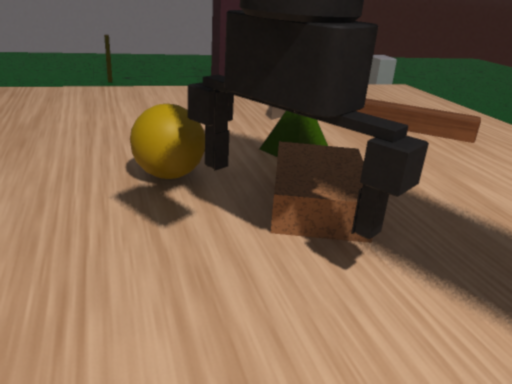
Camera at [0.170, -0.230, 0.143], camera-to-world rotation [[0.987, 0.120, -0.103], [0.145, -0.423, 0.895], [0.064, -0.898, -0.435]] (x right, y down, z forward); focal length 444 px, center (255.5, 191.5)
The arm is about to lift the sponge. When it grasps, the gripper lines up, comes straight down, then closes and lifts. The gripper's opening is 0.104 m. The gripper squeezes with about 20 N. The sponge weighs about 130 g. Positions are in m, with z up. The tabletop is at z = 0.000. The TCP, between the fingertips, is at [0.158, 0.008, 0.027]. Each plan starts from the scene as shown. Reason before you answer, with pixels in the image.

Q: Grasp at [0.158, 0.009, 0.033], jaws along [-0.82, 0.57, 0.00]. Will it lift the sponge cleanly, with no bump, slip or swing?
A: Open fingertips: [222, 158] and [359, 217]
Their height above the table: 0.033 m
Way in: clear.
Between the pads: nothing. They close 0.006 m short of it.
Answer: No.

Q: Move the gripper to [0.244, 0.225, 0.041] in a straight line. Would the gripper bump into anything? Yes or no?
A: Path of the gripper's tip: [281, 195] to [388, 99]
Height above the table: 0.027 m to 0.041 m
After 0.111 m, a finger hits the pyramid at [298, 120].
Answer: Yes

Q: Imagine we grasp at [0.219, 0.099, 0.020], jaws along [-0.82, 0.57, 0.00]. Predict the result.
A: Open fingertips: [315, 143] and [435, 184]
Their height above the table: 0.020 m
Way in: clear.
The fingers overlap it by 0.007 m from their tips.
They only catch its edge, so the first finger pushes it aside.
Answer: A finger catches its edge, and pushes it aside.

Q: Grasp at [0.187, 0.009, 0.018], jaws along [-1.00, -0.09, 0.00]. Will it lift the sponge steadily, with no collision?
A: Open fingertips: [242, 206] and [415, 221]
Their height above the table: 0.018 m
Way in: clear.
The fingers overlap it by 0.009 m from their tips.
Width at the pads: 0.062 m
Once gripped, the pads press on it head-on.
Weight: about 130 g
Center of mass: [319, 186], 0.047 m horizontally from the middle of where it's gripped
The pads can hold that.
Answer: Yes.
